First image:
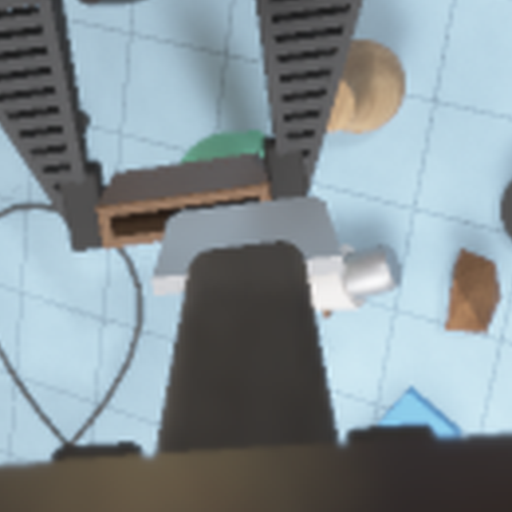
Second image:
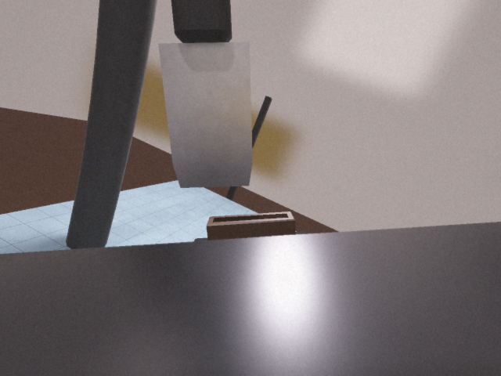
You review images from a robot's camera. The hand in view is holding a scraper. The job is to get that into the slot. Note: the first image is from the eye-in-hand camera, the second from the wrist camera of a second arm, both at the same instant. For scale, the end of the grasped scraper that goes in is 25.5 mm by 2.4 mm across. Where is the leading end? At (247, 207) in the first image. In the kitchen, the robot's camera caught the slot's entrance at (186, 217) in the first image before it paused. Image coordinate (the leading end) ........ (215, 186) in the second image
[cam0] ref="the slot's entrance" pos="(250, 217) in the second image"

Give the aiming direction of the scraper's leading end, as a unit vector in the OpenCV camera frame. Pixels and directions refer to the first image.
[-0.01, -0.22, 0.97]

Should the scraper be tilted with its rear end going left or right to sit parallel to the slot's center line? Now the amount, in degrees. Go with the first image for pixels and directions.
Right, 1°

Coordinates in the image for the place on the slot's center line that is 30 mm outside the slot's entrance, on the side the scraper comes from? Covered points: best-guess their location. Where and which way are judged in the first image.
(181, 258)

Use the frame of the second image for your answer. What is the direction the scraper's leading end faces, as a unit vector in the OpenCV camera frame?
[0.02, 0.96, 0.27]

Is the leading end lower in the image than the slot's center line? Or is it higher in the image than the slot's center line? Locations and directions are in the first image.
Higher

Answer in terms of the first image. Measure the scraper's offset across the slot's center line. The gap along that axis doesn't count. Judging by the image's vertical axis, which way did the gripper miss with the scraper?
Up

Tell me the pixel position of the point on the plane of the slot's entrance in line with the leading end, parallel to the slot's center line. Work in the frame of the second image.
(218, 223)

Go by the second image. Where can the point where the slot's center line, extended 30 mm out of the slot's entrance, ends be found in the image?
(245, 132)

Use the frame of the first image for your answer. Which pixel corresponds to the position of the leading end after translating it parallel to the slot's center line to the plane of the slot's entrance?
(245, 191)

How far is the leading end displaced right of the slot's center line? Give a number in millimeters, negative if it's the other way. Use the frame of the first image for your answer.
10.7

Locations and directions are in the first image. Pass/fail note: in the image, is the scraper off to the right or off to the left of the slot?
Off to the right

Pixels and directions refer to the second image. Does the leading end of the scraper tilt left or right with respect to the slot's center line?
Left

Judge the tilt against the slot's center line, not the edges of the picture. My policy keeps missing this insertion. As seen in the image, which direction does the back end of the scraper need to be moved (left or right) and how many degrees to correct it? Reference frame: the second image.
Left, 2 degrees
